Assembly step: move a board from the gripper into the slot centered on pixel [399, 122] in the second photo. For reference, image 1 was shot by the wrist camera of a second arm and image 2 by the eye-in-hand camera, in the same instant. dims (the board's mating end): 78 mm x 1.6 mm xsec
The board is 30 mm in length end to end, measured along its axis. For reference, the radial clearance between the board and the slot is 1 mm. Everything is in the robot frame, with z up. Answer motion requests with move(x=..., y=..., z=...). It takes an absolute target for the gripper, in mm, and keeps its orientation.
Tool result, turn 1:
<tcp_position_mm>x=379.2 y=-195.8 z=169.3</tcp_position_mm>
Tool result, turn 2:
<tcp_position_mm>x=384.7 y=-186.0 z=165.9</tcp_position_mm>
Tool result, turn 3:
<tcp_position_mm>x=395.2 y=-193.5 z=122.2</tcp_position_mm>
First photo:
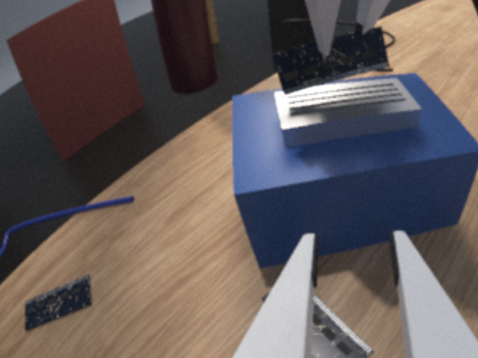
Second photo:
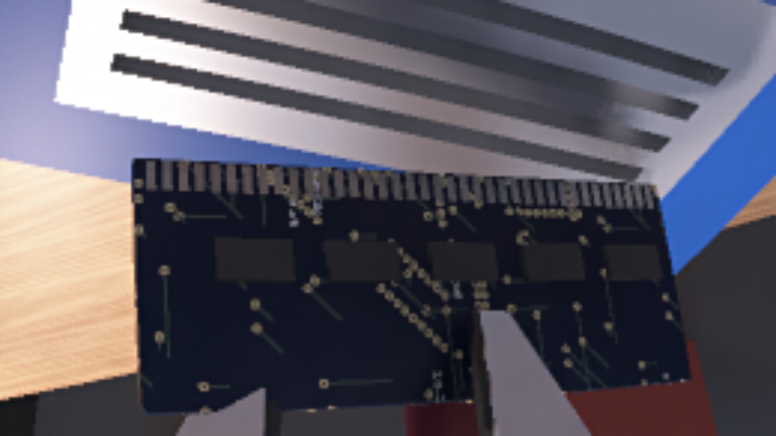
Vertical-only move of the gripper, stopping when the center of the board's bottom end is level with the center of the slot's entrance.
move(x=395.2, y=-193.5, z=113.5)
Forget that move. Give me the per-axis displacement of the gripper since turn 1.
x=16.0 y=2.3 z=-47.1
